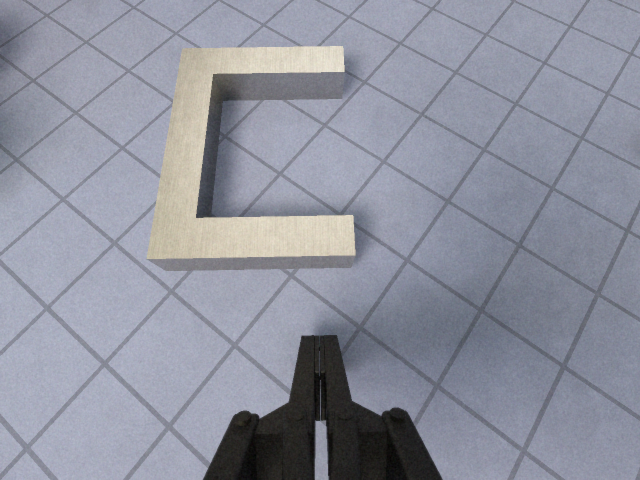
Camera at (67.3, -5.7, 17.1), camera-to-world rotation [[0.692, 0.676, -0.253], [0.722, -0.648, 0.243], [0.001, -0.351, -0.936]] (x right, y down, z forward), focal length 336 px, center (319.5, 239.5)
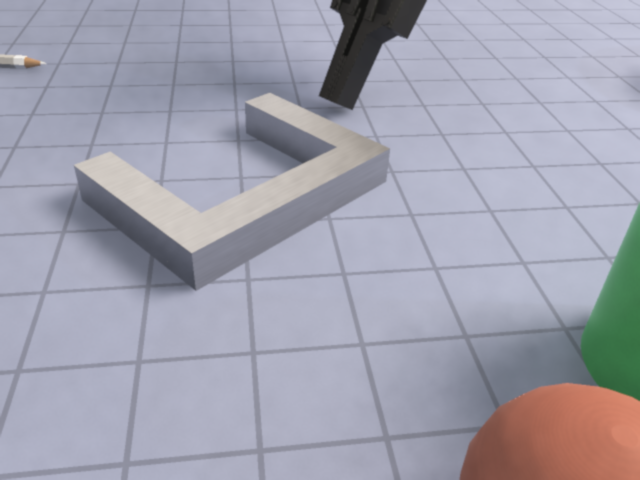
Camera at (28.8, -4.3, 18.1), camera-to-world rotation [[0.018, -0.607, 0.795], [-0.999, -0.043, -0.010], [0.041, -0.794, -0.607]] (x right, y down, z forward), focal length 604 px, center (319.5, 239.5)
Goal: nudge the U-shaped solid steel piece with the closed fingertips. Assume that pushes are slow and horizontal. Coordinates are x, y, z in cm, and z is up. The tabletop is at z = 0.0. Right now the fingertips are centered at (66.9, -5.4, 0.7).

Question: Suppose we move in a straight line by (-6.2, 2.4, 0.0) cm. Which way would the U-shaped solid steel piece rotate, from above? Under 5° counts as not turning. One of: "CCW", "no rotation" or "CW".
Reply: no rotation
